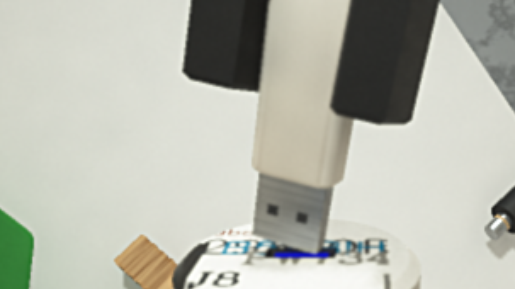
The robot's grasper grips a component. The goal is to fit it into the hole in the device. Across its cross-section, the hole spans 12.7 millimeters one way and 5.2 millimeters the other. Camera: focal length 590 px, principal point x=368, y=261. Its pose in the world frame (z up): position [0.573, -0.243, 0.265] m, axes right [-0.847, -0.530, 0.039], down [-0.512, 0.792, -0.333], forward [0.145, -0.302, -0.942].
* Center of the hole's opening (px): x=301, y=252
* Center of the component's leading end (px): x=288, y=241
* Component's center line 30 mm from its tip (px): x=313, y=62
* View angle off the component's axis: 68°
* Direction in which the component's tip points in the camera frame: [-0.18, 0.90, 0.39]
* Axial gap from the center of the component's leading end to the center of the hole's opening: 0.30 cm
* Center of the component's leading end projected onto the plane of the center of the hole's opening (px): x=288, y=257
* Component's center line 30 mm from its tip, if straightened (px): x=277, y=59
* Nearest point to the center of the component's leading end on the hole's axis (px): x=300, y=237

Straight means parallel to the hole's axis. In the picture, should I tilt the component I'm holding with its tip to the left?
No

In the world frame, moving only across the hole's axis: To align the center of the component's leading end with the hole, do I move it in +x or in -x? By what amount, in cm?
-x, 0.09 cm

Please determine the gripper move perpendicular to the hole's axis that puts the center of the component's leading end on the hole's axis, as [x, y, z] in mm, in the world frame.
[-0.9, -2.3, -1.5]

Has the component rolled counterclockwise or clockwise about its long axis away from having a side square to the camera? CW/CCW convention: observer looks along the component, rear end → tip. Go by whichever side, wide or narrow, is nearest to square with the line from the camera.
Clockwise

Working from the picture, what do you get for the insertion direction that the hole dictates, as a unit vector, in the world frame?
[-0.41, 0.61, -0.68]

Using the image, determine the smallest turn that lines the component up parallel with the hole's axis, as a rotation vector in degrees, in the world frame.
[-4, 6, 8]

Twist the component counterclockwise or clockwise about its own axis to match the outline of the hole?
Counterclockwise

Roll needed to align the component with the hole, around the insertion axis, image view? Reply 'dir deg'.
ccw 16
